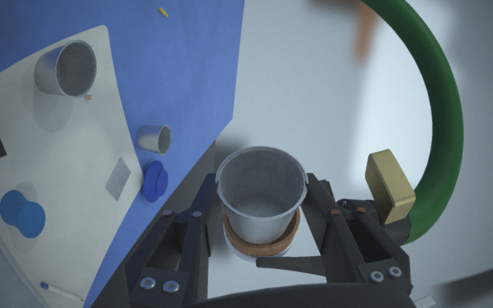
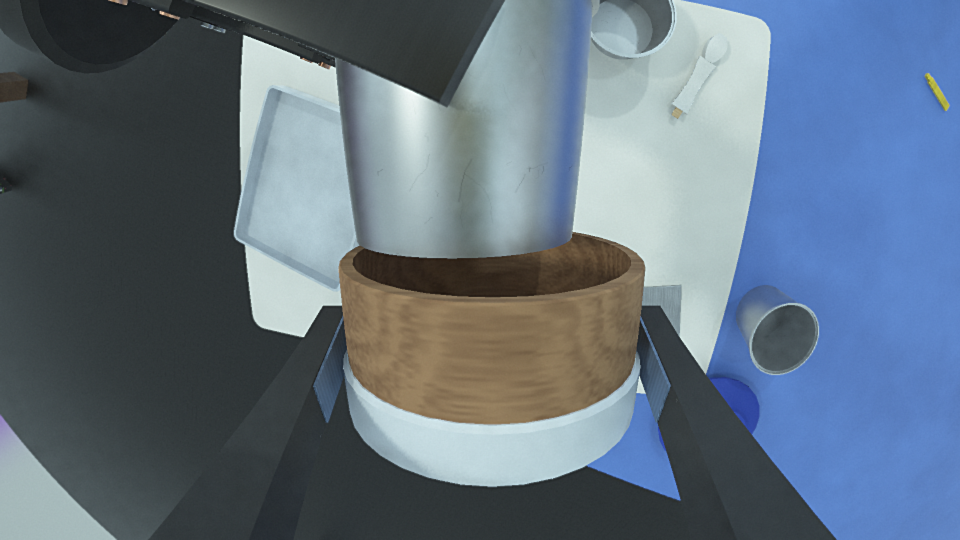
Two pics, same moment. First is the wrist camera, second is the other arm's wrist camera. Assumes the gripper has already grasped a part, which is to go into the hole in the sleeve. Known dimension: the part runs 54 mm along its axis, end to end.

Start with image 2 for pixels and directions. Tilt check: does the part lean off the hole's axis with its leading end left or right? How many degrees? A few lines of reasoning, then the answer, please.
Leading end at (464, 233)
30 mm back along its center line: (462, 101)
If it were straight, that would be at (463, 101)
The difference has a component of 0.8 px left
At about 4.5 px/mm, that's 0.8 / 4.5 = 0.2 mm
Its tail end leans asin(0.2 / 30) = 0° that way
Final answer: 0 degrees

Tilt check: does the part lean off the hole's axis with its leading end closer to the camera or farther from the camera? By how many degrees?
Closer, 1 degree

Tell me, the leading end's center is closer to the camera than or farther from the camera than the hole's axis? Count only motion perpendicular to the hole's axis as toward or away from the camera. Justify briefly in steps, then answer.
Image 2: leading end at (464, 233), hole at (491, 252)
Image 1: leading end at (259, 217), hole at (261, 212)
Let g be the gap along the axis, d the offset away from image 2's camera, and s the offset to the right in image 2
s ≈ -6.3 mm
In image 2 it looks 4.3 mm out along the axis: 0.97 g + 0.23 d + 0.01 s = 4.3
In image 1 it looks -1.8 mm across the axis (right is positive): -0.98 d - 0.2 s = -1.8
Solving: g = 3.8 mm, d = 3.1 mm
Final answer: Farther
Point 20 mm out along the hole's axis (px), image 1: (263, 200)
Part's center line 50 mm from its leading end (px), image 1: (261, 181)
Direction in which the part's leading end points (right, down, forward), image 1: [0.01, 0.70, 0.71]
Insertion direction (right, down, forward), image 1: [0.00, 0.71, 0.71]
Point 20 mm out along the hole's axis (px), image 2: (492, 162)
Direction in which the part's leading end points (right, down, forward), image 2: [0.01, 0.96, 0.27]
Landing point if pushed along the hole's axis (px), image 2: (464, 249)
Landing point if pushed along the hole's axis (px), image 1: (259, 219)

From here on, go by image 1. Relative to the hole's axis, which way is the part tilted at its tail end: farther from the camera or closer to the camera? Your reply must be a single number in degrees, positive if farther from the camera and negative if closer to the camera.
0
